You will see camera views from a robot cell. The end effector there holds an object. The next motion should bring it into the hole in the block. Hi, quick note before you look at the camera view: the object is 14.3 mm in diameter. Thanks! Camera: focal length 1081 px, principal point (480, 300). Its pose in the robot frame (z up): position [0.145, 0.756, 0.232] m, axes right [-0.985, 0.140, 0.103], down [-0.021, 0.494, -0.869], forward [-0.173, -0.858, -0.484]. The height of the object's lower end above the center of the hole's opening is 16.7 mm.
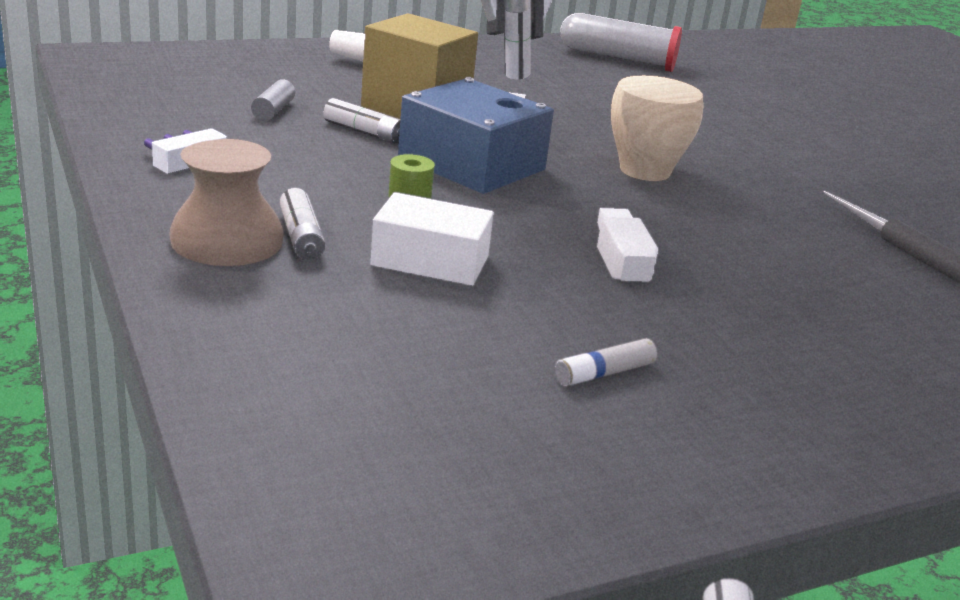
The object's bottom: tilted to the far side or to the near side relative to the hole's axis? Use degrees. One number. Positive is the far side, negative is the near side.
+12
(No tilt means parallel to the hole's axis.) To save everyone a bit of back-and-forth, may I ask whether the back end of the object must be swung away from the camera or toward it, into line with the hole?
Away
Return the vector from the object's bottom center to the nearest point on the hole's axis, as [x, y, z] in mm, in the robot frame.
[2.4, 1.6, 0.0]
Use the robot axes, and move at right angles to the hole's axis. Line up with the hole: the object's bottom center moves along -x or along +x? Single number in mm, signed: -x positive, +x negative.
-2.4
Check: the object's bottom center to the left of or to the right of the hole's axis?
right
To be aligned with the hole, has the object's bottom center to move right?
no
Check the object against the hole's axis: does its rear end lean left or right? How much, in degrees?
left, 7°
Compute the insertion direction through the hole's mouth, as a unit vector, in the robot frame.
[0.00, 0.00, -1.00]
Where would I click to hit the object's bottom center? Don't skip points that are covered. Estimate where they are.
(517, 73)
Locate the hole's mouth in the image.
(510, 103)
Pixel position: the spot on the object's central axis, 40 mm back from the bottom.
(516, 5)
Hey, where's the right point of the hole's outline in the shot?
(523, 104)
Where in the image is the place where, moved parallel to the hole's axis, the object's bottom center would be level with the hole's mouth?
(514, 102)
